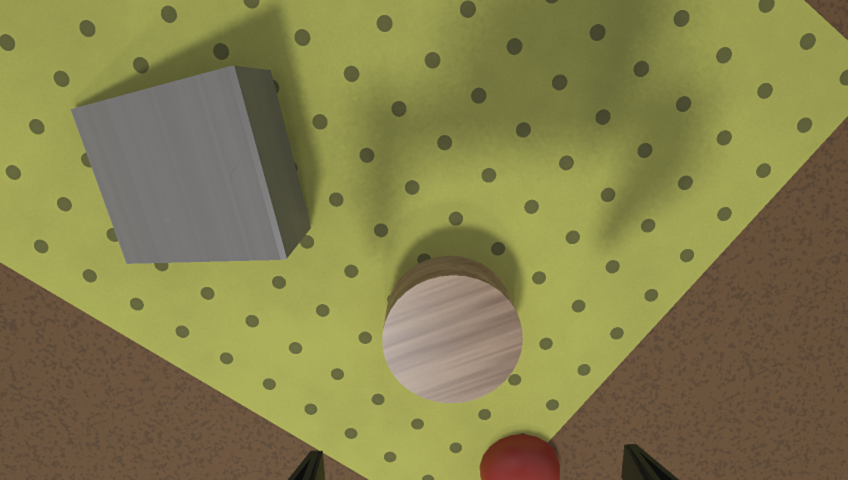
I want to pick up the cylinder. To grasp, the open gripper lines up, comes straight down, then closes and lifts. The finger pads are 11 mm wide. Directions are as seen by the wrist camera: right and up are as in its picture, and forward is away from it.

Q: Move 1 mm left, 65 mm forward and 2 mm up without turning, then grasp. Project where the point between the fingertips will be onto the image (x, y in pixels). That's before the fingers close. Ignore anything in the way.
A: (456, 390)

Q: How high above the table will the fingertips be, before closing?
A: 14 mm

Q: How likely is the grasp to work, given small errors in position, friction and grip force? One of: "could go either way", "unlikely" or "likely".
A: unlikely

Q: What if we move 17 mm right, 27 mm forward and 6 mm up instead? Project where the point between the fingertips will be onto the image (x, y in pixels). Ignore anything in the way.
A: (517, 409)
